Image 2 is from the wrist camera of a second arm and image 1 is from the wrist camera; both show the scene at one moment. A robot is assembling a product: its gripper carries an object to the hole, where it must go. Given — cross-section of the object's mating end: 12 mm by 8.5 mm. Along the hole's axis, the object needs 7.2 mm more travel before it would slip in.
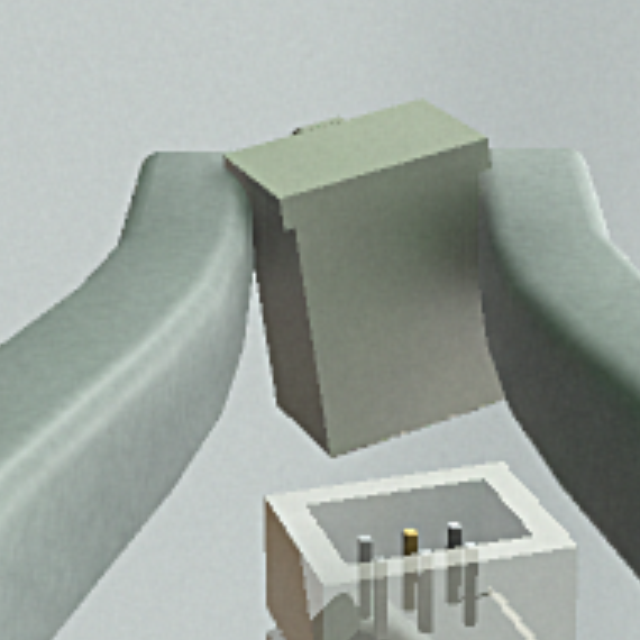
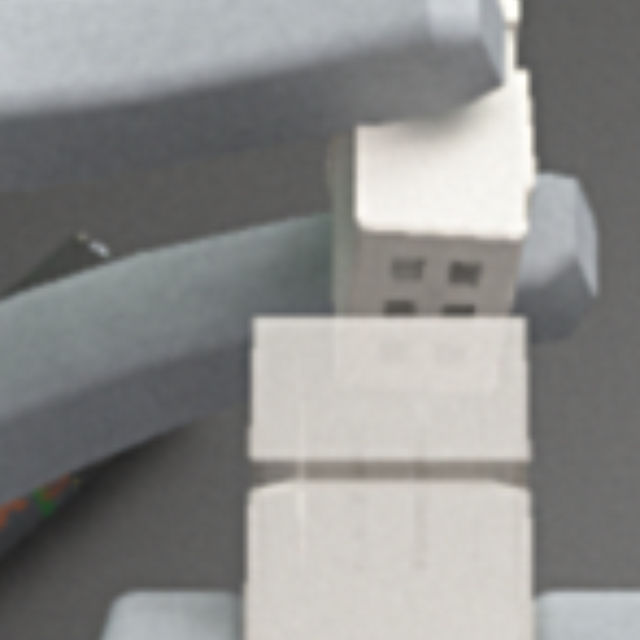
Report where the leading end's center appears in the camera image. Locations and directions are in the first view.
(391, 405)

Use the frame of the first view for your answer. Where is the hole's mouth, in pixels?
(418, 520)

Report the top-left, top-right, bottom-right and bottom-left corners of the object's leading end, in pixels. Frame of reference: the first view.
(277, 409), (446, 353), (506, 402), (331, 461)

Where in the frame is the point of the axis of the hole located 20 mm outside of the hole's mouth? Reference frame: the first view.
(420, 219)

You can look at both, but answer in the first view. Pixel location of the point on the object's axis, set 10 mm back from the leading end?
(370, 260)

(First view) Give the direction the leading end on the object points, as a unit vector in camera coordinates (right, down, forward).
[0.12, 0.92, 0.38]

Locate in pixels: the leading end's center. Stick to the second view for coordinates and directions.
(428, 313)

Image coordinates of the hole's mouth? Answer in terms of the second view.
(389, 416)

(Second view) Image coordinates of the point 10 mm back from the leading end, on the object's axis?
(422, 180)

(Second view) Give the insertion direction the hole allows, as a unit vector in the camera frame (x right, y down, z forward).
[0.00, 0.86, -0.50]

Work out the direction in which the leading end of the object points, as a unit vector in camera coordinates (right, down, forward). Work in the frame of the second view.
[0.02, 0.78, -0.62]

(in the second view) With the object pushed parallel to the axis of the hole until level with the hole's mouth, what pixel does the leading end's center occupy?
(429, 428)

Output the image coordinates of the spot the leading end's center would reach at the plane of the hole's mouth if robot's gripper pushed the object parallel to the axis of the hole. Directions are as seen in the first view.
(390, 509)

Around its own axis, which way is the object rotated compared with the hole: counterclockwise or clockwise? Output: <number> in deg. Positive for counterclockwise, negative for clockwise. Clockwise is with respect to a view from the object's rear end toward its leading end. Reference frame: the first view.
6

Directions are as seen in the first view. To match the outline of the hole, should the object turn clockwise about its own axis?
yes

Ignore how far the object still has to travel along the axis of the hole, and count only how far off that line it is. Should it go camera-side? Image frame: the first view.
Yes.

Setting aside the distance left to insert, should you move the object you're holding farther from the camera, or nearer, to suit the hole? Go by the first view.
Nearer

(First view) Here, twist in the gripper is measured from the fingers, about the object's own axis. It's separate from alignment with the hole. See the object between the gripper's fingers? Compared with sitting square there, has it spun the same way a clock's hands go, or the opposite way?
It has spun the opposite way to a clock's hands, by 24°.

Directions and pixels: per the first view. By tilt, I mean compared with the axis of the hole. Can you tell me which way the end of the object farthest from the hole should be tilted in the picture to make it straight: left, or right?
Right

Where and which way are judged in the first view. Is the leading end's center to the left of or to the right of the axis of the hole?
left

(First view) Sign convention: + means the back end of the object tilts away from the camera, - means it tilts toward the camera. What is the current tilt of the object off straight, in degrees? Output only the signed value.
-4

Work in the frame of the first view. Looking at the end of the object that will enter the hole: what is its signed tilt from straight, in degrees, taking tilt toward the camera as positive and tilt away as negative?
-4°

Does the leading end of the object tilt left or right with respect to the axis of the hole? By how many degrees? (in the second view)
1° right
